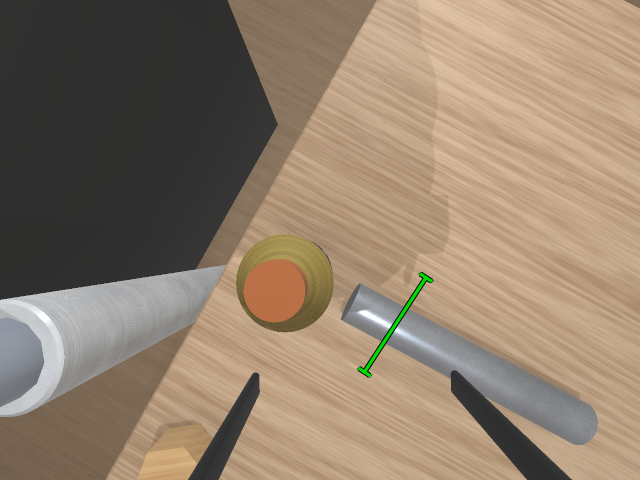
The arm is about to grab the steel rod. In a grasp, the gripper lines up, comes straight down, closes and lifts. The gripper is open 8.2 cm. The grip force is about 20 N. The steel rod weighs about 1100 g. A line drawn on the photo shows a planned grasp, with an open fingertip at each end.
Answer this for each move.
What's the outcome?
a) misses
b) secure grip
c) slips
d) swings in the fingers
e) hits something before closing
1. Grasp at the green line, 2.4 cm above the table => c
